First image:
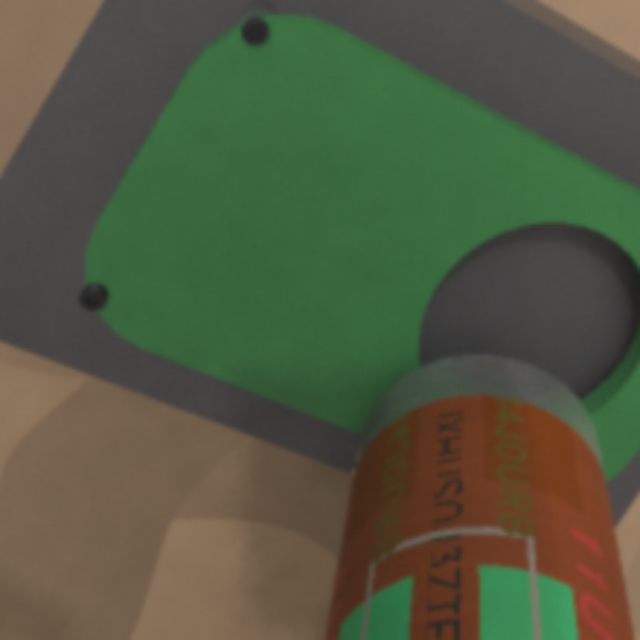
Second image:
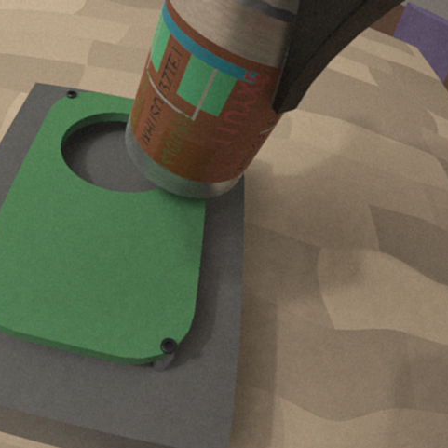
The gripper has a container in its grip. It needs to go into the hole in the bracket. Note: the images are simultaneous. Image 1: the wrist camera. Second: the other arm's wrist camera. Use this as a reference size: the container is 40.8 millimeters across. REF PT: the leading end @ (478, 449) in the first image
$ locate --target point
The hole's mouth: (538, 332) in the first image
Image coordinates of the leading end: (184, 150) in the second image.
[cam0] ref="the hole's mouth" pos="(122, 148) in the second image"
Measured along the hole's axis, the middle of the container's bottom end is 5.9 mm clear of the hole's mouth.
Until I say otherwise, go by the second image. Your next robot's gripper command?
Tilt the container's rear end 6.5° left and 8.9° farther from the camera, pivoting on its leading end. Shift the container 20.4 mm left and 1.0 mm farther from the camera. Then slide it straight in.
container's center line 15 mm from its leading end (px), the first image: (479, 532)
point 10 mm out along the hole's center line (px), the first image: (554, 373)
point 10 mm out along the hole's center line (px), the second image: (125, 125)
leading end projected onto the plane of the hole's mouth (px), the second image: (180, 163)
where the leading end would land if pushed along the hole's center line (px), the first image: (472, 423)
